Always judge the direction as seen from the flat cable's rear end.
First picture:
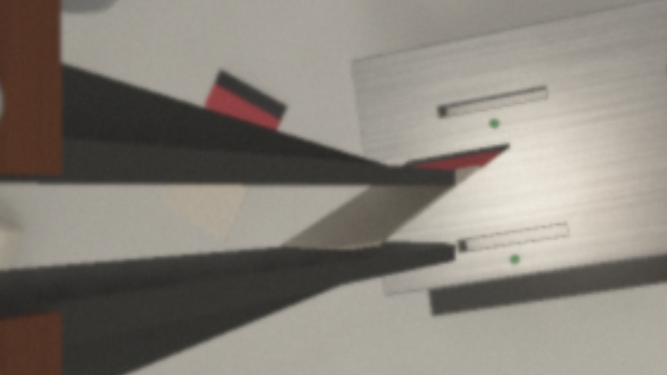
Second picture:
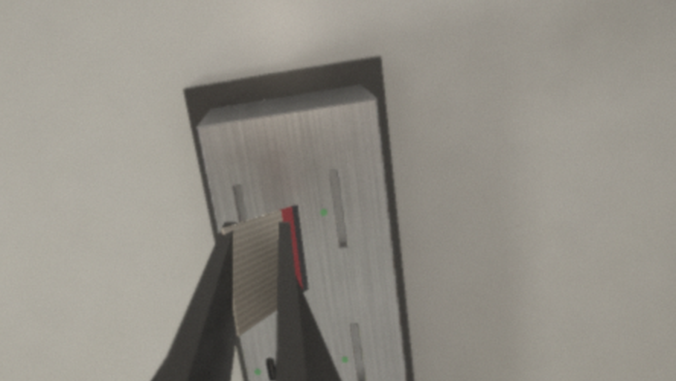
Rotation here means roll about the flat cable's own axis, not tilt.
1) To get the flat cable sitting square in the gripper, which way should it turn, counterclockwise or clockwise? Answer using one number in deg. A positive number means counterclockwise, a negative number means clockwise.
-8
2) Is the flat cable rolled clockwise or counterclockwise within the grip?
Counterclockwise
